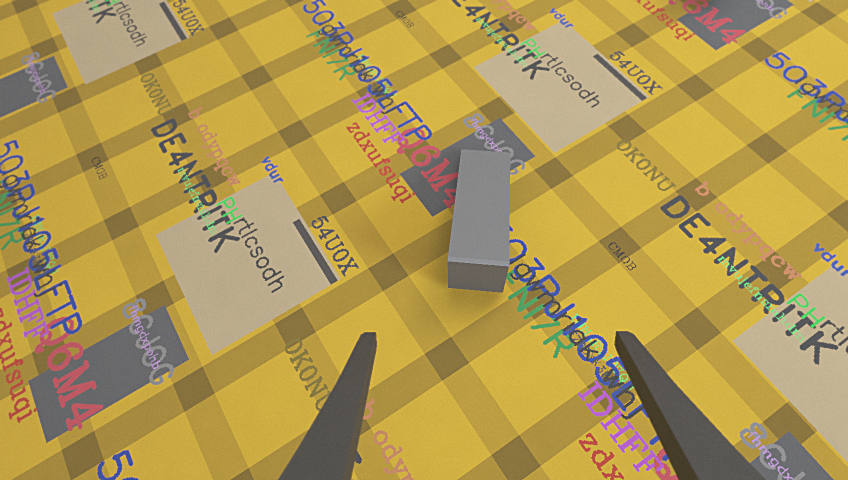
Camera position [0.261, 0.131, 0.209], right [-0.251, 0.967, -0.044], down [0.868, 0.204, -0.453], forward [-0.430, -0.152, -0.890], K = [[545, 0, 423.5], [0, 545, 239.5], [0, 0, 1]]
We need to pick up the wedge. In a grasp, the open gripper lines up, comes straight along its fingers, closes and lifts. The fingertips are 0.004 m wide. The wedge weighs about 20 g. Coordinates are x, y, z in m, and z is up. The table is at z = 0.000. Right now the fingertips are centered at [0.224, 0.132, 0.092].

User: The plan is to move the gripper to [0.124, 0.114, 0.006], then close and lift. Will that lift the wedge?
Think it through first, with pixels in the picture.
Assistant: Open fingertips: [426, 173] and [544, 171]
Their height above the table: 0.006 m
Way in: clear.
The fingers overlap it by 0.012 m from their tips.
Width at the pads: 0.023 m
Once gripped, the pads press on it about 10° from head-on.
Weight: about 20 g
Center of mass: [480, 226]
The pads can hold that.
Answer: Yes.
